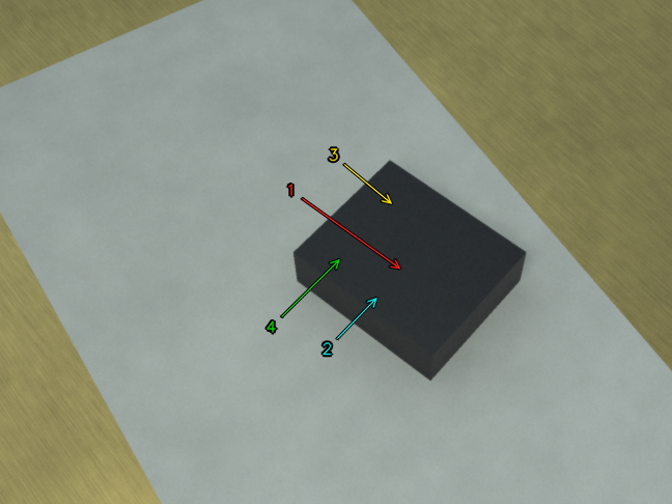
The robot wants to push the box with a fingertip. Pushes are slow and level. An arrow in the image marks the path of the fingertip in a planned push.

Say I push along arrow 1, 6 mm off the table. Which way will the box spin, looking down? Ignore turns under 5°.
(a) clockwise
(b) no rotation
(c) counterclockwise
b
